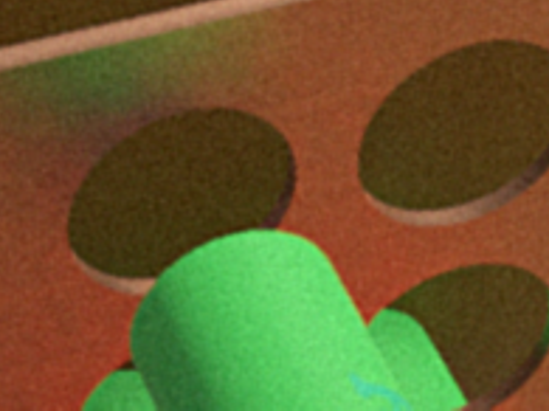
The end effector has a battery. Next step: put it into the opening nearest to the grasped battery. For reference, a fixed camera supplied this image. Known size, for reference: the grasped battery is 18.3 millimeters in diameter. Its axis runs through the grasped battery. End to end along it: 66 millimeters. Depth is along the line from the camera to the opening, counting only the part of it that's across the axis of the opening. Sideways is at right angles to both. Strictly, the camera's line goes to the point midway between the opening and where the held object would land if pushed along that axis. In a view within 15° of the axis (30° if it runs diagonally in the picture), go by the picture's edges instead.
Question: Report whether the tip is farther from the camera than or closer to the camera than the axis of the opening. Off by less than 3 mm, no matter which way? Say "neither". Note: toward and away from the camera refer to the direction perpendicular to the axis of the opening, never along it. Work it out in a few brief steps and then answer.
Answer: Tip at [230, 311], opening at [182, 202]
Gap along the axis ≈ 11.3 mm
Pushed straight in, it lands at [182, 219]
Its miss has a component of 15.1 px farther from the camera
Scale that way ≈ 7.96 px/mm
Offset = 15.1 / 7.96 = 1.9 mm
Answer: neither
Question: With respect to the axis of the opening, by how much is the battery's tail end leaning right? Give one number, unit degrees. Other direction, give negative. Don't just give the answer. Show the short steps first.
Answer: Tip at [230, 311]
10 mm back along its center line: [275, 398]
If it were straight, that would be at [275, 398]
The difference has a component of 0.0 px left
At about 12.37 px/mm, that's 0.0 / 12.37 = 0.0 mm
Its tail end leans asin(0.0 / 10) = 0° that way
Answer: 0
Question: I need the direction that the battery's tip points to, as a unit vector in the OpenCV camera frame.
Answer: [-0.26, -0.50, 0.82]
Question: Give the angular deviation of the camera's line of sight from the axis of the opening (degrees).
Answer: 48°
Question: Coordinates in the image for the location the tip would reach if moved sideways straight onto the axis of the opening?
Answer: [230, 294]
